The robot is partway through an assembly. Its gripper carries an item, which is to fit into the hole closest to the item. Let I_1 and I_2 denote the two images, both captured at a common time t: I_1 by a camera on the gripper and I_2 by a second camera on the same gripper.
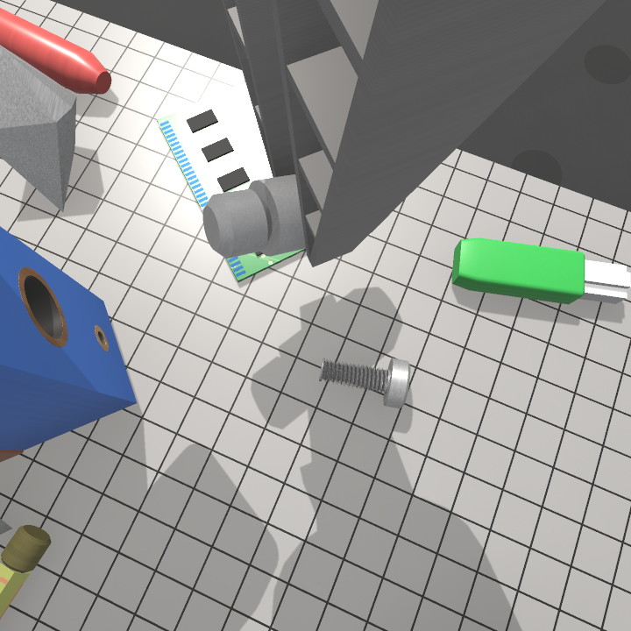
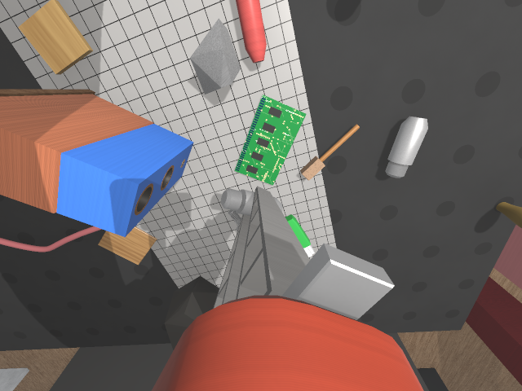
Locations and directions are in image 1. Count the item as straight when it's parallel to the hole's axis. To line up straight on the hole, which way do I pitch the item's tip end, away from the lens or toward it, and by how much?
Away from the lens, 20°
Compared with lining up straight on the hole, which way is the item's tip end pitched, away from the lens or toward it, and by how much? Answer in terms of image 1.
Toward the lens, 20°
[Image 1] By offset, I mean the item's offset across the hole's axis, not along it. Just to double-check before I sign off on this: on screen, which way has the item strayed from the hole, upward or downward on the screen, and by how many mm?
Upward, 3.1 mm
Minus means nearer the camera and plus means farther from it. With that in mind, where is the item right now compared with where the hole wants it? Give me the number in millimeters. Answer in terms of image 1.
+1.2 mm
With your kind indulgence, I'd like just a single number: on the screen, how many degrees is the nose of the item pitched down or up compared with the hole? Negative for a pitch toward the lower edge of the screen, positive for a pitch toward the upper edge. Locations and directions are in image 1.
+10°
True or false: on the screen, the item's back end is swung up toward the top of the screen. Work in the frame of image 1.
False
